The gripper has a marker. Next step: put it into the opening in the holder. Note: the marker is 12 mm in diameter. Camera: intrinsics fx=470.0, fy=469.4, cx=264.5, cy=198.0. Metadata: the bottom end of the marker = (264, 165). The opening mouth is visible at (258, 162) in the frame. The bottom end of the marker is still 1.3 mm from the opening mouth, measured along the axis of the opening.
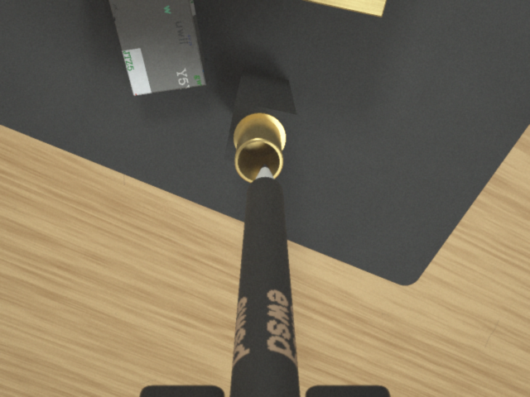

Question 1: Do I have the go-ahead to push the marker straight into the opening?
No. Move the marker 2 mm left. Then guide it straight in.
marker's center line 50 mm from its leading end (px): (264, 229)
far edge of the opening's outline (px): (258, 181)
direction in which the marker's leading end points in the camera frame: [0.00, -0.42, 0.91]
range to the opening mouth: 17.9 cm
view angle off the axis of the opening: 21 degrees
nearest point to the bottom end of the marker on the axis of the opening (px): (258, 163)
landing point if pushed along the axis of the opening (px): (264, 164)
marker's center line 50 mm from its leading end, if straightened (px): (264, 229)
